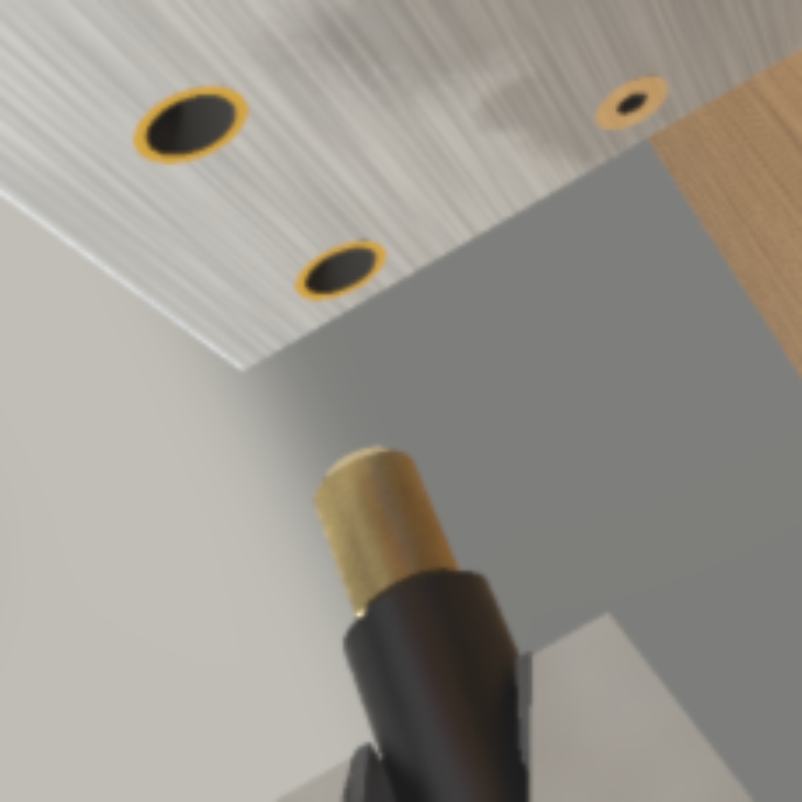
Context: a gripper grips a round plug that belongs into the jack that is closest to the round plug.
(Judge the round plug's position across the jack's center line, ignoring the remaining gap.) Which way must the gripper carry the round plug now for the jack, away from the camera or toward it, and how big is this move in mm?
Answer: Away from the camera, 1.9 mm.
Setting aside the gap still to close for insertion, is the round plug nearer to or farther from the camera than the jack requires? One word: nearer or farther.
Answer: nearer
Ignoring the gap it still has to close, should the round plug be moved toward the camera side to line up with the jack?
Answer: No
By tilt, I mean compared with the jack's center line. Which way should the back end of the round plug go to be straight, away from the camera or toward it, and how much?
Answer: Away from the camera, 6 degrees.
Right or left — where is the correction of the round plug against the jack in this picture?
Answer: Left
